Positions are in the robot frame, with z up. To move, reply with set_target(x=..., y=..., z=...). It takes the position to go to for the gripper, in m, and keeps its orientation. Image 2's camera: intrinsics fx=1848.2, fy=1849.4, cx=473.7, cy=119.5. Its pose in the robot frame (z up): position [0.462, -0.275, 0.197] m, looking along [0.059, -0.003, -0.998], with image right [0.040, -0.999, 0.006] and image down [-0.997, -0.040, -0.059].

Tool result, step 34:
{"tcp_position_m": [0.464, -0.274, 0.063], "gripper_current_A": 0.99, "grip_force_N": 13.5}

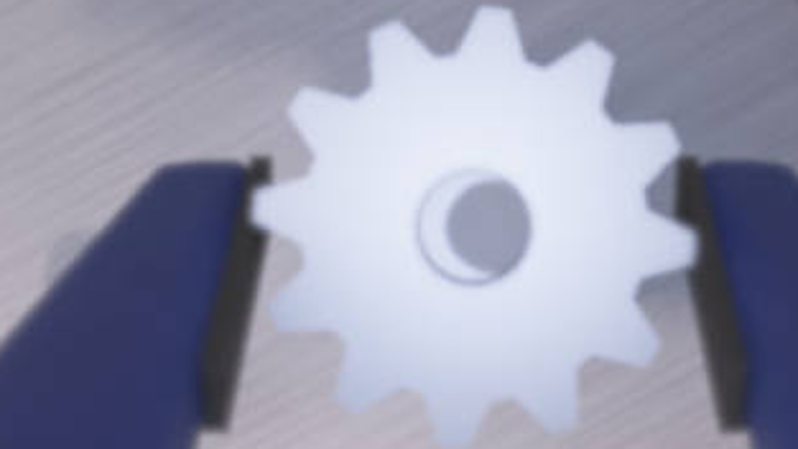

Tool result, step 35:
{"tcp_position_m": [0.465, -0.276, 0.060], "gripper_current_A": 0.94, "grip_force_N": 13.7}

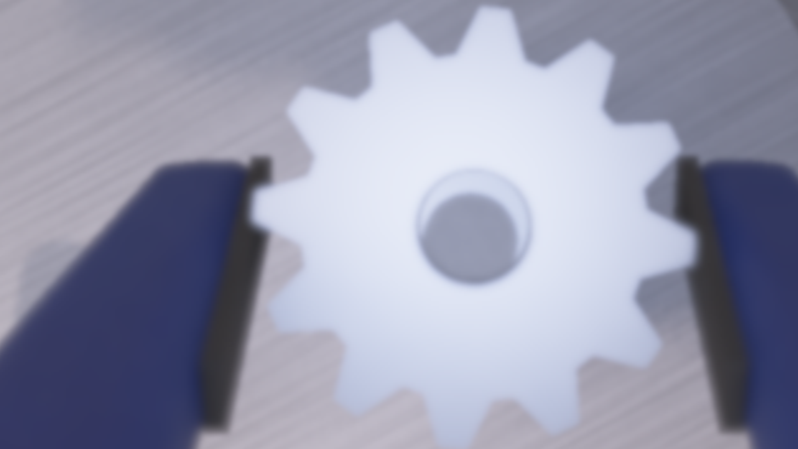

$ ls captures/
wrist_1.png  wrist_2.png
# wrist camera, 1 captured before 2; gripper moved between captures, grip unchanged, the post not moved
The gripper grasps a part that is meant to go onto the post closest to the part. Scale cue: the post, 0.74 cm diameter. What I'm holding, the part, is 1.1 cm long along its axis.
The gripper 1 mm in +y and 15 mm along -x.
set_target(x=0.450, y=-0.275, z=0.060)
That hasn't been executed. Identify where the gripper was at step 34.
[0.464, -0.274, 0.063]
